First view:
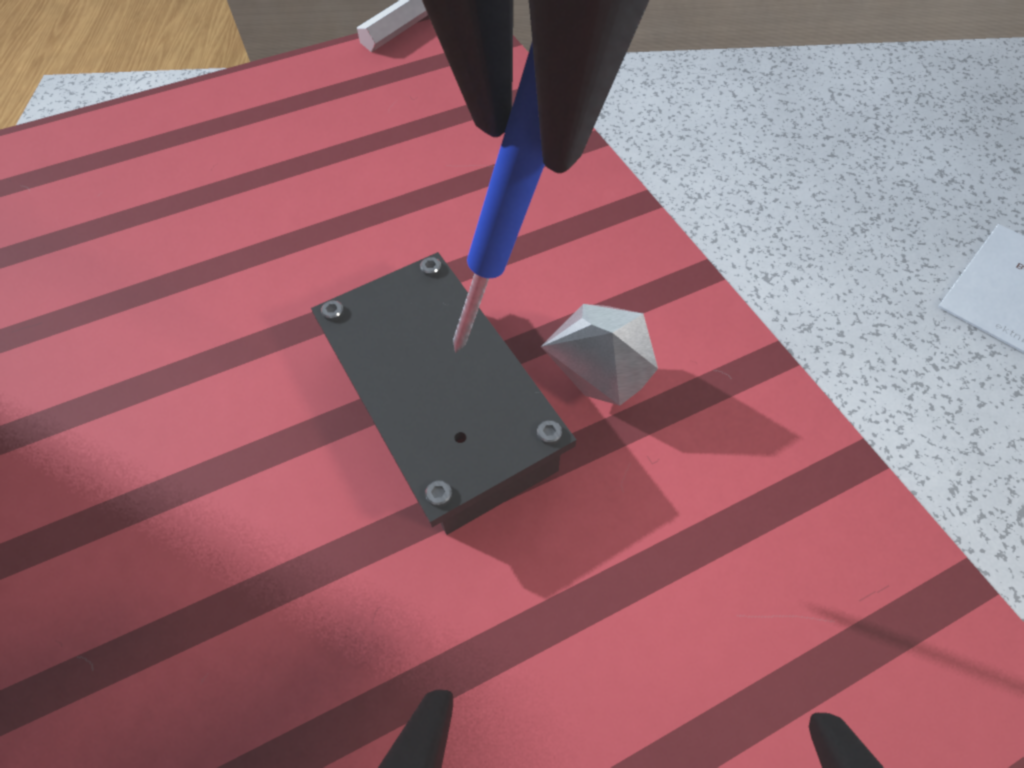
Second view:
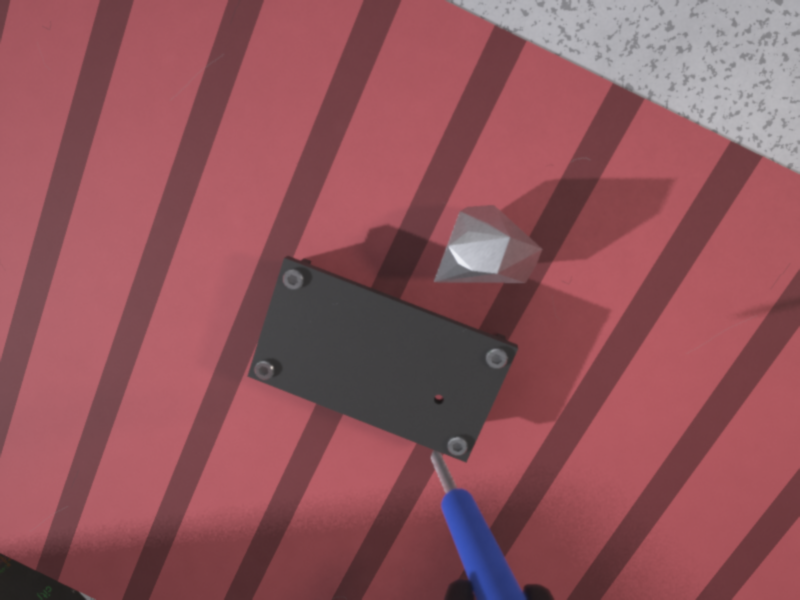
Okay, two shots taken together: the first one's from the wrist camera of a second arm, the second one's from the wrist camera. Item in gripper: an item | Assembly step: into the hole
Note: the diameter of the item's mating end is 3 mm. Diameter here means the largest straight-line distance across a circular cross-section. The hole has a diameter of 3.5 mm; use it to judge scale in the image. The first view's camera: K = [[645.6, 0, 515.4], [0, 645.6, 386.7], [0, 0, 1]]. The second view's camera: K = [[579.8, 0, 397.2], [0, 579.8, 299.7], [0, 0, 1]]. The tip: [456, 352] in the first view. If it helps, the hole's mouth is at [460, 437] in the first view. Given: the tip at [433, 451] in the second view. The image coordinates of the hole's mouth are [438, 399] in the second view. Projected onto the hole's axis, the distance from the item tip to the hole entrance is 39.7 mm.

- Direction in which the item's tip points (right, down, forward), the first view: [-0.26, 0.48, 0.84]
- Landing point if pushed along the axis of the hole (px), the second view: [441, 392]

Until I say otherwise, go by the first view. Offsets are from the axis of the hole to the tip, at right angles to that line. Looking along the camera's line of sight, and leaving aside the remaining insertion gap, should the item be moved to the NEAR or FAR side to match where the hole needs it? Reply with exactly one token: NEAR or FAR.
NEAR

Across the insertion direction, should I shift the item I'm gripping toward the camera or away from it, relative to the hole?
I should shift it toward the camera.

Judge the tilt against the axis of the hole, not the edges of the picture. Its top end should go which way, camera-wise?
Away from the camera.

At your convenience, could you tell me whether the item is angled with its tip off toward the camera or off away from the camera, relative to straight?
Away
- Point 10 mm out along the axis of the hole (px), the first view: [457, 420]
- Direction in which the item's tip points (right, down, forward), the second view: [-0.11, -0.11, 0.99]
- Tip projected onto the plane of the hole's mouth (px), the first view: [468, 432]

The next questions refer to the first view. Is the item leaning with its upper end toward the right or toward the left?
Its upper end is leaning toward the right.

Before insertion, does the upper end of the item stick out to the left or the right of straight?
right
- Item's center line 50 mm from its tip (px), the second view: [477, 547]
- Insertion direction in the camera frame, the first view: [0.01, 0.52, 0.85]

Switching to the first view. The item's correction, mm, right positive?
-2.5 mm

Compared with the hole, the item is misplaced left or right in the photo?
Right
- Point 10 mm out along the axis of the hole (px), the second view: [437, 412]
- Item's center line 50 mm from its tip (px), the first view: [510, 192]

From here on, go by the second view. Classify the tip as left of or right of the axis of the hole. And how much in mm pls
Right, 0.5 mm

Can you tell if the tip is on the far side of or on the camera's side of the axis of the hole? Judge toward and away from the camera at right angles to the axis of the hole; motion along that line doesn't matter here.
Camera's side
